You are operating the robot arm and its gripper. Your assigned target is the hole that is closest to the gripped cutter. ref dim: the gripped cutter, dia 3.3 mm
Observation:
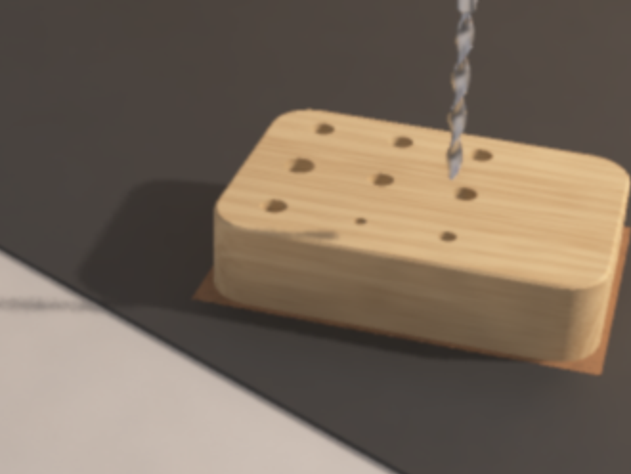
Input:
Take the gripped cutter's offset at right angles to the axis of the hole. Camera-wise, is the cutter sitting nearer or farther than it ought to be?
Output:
nearer
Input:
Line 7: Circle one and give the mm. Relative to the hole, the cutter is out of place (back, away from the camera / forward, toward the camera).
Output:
Forward, toward the camera, 1.1 mm
